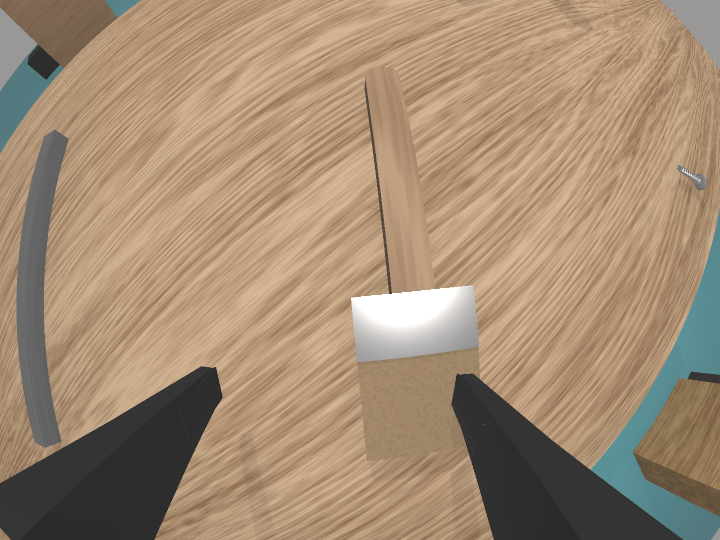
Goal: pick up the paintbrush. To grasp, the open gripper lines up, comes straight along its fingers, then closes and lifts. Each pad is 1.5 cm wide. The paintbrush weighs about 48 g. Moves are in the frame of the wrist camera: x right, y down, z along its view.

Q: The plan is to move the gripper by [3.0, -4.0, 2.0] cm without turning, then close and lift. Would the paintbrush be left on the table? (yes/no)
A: no

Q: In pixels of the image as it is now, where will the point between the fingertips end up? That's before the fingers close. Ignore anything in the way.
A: [408, 283]

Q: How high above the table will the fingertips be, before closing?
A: 0.7 cm

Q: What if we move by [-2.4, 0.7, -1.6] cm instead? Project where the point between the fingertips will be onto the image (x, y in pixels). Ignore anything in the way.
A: [259, 423]

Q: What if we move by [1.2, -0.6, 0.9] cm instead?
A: [363, 369]

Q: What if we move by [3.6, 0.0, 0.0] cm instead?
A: [429, 390]

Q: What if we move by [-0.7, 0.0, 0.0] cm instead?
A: [313, 391]
